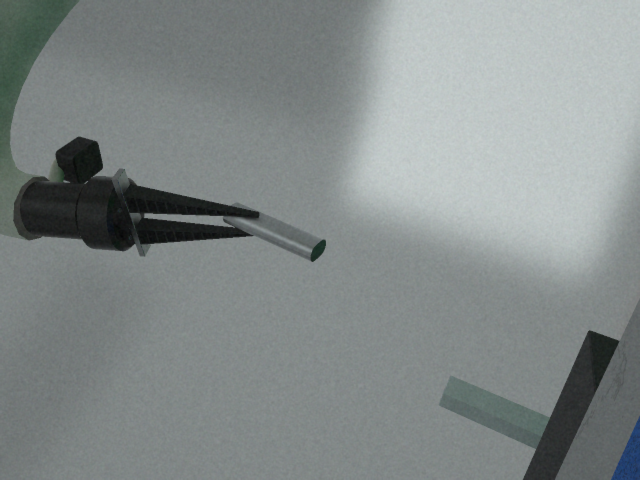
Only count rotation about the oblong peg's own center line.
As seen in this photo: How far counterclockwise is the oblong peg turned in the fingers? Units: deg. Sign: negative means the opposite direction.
-10
